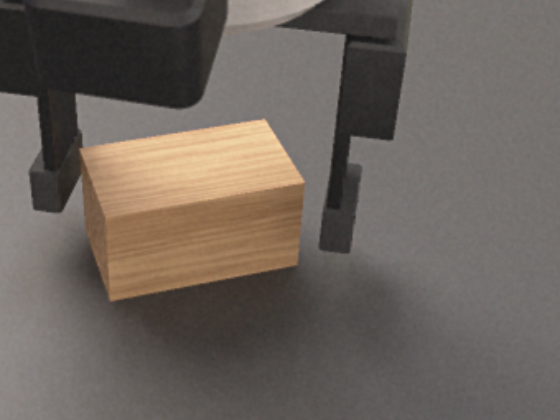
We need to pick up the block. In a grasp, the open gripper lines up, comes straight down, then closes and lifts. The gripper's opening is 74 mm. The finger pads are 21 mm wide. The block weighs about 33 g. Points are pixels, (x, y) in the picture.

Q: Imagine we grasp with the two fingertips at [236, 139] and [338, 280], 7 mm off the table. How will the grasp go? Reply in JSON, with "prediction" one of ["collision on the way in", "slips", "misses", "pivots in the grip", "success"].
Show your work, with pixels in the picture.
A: Way in: clear.
The fingers overlap it by 22 mm from their tips.
Width at the pads: 32 mm
Once gripped, the pads press on it head-on.
Weight: about 33 g
Center of mass: [189, 207], 26 mm horizontally from the middle of where it's gripped
The pads can hold that.
Answer: {"prediction": "success"}
